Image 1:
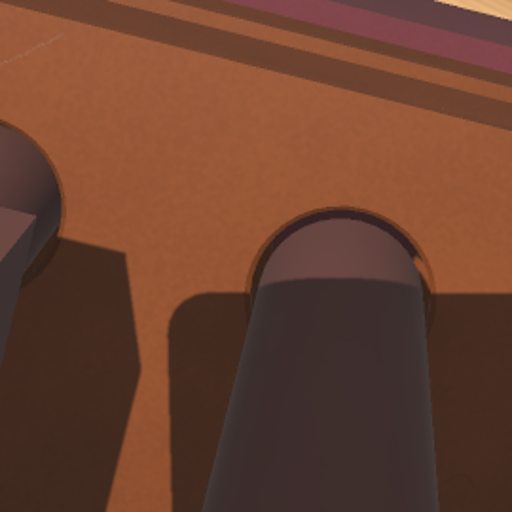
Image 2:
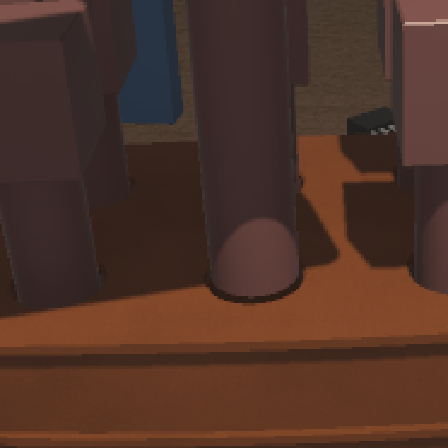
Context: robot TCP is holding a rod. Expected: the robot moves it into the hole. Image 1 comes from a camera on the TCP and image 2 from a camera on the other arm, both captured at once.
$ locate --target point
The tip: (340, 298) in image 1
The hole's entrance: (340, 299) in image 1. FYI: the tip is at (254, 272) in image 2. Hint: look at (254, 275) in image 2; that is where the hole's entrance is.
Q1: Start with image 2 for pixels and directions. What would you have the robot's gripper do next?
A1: It's lined up and straight, so slide it straight in.
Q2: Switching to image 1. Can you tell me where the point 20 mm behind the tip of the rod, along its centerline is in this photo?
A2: (333, 375)
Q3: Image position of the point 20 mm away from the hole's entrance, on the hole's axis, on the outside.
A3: (334, 376)
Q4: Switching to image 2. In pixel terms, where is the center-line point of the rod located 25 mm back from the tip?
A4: (246, 167)
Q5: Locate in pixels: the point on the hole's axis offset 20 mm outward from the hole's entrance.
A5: (248, 192)
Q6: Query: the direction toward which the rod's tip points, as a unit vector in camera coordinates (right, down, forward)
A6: [0.03, 0.89, 0.46]
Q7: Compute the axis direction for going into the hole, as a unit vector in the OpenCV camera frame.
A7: [0.03, 0.89, 0.46]
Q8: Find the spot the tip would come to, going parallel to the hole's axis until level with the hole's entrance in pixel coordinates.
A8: (255, 276)
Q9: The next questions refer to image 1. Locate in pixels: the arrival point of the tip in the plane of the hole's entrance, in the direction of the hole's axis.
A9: (340, 295)
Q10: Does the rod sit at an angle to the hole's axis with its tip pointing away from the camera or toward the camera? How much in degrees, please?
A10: 0 deg
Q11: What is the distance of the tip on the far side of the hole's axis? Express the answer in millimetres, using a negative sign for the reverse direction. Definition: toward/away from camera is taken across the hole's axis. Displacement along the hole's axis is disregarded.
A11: -0.5
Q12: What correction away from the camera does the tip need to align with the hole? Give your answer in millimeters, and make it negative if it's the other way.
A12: +0.5
